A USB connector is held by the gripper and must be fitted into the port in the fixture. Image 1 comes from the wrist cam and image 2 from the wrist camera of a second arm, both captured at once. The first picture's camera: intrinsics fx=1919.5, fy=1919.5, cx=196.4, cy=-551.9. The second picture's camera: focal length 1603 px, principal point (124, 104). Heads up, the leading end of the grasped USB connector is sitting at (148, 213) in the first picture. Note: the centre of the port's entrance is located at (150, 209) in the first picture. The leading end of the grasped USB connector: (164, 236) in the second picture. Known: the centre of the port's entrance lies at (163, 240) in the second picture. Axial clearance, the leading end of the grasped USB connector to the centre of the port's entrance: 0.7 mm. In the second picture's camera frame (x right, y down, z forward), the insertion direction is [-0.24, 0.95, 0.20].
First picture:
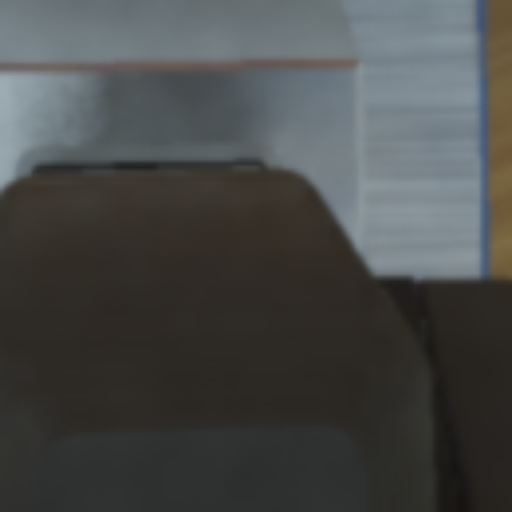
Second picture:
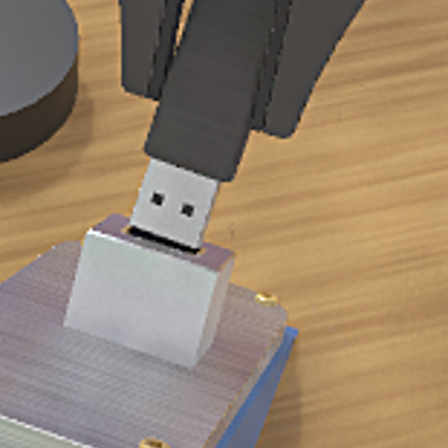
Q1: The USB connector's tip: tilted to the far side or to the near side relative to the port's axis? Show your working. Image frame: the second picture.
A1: If it were straight, the USB connector would be seen about 75° from end-on
It's seen about 83° from end-on
Its back end leans 83 - 75 = 8° to the far side, so its tip points to the near side
Answer: near side
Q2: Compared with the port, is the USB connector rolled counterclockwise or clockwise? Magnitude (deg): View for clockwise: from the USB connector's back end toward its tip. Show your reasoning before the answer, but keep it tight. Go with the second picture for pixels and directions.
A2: Across its tip, its midline runs from (130, 224) to (198, 248)
Matched to the port, that would run from (130, 224) to (198, 248)
So it's rolled about 0°
Answer: 0°
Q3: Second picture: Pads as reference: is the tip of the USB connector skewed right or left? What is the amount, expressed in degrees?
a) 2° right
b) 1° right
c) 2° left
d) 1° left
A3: c
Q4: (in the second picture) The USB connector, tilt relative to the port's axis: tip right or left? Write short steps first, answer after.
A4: Tip at (164, 236)
30 mm back along its center line: (222, 64)
If it were straight, that would be at (209, 63)
The difference has a component of 12.6 px right
At about 6.14 px/mm, that's 12.6 / 6.14 = 2.1 mm
Its back end leans asin(2.1 / 30) = 4° that way, so its tip points left
Answer: left
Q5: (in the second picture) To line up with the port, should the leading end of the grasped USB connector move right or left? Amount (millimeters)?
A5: 0.1 mm right
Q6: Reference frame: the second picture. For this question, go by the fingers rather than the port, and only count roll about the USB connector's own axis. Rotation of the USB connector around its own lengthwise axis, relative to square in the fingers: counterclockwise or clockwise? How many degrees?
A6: 0°
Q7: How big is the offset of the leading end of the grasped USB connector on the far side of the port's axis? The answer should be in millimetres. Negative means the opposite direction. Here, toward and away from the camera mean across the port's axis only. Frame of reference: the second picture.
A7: 0.0
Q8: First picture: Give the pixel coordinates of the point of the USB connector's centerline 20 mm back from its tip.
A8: (164, 305)
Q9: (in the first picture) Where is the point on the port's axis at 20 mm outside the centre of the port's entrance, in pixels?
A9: (147, 379)
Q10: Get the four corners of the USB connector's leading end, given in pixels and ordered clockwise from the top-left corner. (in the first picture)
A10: (32, 170), (263, 164), (265, 256), (32, 263)
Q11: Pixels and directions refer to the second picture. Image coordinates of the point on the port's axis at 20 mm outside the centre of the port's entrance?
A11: (193, 126)
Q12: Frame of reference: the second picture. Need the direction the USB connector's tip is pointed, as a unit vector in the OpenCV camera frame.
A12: [-0.32, 0.95, 0.05]
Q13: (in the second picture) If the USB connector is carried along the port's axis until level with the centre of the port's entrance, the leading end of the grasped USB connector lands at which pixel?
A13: (163, 240)
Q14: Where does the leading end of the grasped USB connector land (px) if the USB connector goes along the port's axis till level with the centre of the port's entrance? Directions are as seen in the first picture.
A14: (148, 208)
